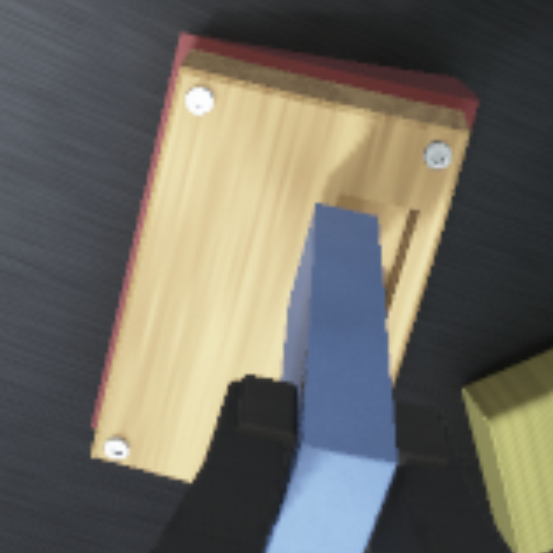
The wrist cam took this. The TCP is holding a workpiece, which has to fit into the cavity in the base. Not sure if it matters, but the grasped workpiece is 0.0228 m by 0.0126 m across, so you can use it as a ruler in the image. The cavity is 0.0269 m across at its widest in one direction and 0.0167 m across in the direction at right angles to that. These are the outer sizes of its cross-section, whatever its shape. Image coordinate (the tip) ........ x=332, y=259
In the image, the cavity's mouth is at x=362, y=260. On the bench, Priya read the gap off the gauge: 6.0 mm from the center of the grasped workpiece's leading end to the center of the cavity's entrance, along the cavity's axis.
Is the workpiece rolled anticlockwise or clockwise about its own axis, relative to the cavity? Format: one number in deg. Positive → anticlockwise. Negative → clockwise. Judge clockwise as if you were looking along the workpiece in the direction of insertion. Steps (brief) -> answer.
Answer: Across its tip, its midline runs from x=301, y=252 to x=363, y=265
Matched to the cavity, that would run from x=301, y=252 to x=363, y=265
So it's rolled about 0°
Final answer: 0
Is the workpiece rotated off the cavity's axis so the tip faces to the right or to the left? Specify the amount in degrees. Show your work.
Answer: Tip at x=332, y=259
50 mm back along its center line: x=330, y=387
If it were straight, that would be at x=327, y=379
The difference has a component of 3.1 px to the right
At about 6.32 px/mm, that's 3.1 / 6.32 = 0.5 mm
Its rear end leans asin(0.5 / 50) = 1° that way, so its tip points to the left
Final answer: left, 1 deg
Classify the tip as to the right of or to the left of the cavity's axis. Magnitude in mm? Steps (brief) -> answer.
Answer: Tip at x=332, y=259, cavity at x=362, y=260
Gap along the axis ≈ 6.0 mm
Pushed straight in, it lands at x=333, y=247
Its miss has a component of 29.8 px to the left
Scale that way ≈ 4.9 px/mm
Offset = 29.8 / 4.9 = 6.1 mm
Final answer: left, 6.1 mm
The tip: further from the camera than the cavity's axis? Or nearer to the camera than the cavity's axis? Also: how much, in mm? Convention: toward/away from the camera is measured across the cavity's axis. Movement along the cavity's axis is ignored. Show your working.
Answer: Tip at x=332, y=259, cavity at x=362, y=260
Gap along the axis ≈ 6.0 mm
Pushed straight in, it lands at x=333, y=247
Its miss has a component of 13.2 px nearer to the camera
Scale that way ≈ 4.41 px/mm
Offset = 13.2 / 4.41 = 3.0 mm
Final answer: nearer, 3.0 mm
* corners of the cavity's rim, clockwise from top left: x=339, y=193, x=419, y=210, x=385, y=325, x=307, y=308
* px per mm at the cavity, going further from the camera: 4.4
